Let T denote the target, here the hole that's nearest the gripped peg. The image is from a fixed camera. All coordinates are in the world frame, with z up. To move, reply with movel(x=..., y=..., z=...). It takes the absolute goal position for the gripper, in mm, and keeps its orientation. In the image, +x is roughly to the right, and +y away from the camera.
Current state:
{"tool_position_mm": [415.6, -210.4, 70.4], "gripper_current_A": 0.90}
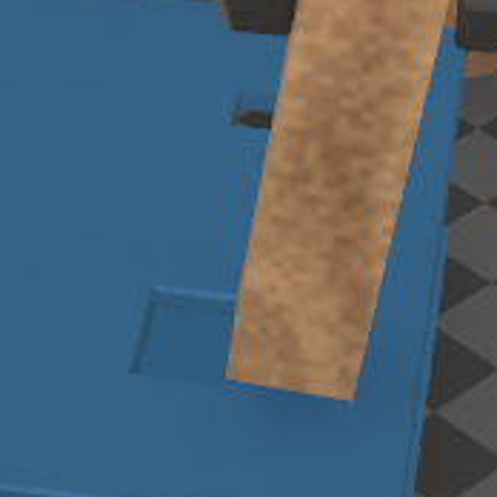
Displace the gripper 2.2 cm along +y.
movel(x=415.6, y=-188.4, z=70.4)
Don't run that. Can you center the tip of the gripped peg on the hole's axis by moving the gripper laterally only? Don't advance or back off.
movel(x=407.5, y=-207.2, z=70.4)
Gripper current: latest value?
0.90 A
